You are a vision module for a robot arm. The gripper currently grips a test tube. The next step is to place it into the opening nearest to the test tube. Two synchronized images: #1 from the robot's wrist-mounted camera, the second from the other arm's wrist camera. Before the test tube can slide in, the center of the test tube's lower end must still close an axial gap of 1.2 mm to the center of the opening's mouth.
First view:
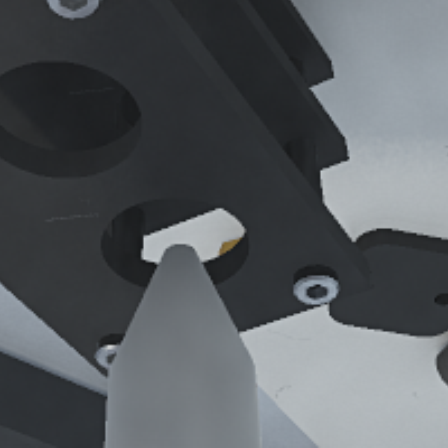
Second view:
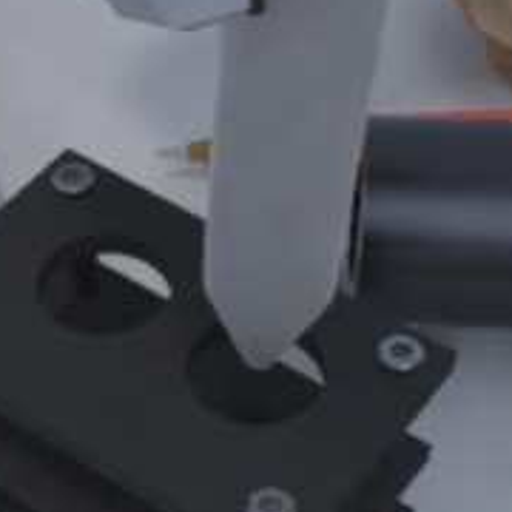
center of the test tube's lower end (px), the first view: (179, 254)
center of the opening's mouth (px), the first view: (175, 247)
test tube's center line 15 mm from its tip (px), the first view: (182, 383)
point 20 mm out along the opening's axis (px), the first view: (170, 423)
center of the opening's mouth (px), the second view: (255, 368)
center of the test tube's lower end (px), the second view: (259, 358)
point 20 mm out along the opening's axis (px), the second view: (263, 255)
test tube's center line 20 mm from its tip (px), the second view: (273, 242)
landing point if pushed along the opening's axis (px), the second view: (258, 364)
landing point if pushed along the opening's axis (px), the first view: (180, 244)
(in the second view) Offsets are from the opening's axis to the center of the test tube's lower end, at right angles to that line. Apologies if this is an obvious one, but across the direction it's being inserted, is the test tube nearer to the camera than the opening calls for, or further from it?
further
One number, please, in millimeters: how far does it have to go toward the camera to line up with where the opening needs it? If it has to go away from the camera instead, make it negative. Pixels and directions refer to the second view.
+0.7 mm
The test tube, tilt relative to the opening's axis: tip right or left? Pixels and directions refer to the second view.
left
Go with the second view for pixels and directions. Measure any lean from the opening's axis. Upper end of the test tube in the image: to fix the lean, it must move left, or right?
left
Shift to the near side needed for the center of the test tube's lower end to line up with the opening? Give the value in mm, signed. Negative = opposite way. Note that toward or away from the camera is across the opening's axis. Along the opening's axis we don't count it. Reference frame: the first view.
-0.5
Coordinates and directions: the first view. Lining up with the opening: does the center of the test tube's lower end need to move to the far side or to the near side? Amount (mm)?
0.5 mm to the far side
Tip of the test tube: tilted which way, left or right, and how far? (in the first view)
2° to the left
